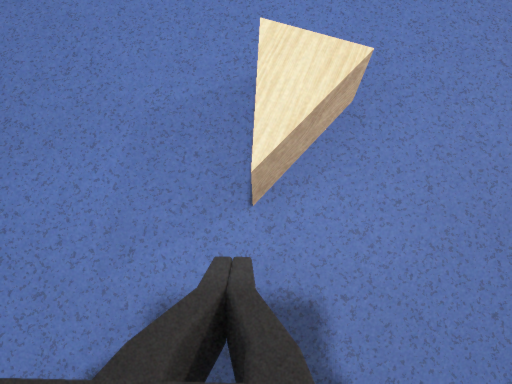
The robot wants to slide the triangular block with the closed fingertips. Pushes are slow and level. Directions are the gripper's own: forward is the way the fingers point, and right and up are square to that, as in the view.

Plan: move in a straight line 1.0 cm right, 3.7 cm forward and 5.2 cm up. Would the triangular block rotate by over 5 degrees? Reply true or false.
true

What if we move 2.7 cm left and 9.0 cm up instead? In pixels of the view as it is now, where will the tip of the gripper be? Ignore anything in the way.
(146, 18)

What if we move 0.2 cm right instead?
(237, 282)

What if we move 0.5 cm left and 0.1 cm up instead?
(218, 279)

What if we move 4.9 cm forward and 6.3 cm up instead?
(241, 115)
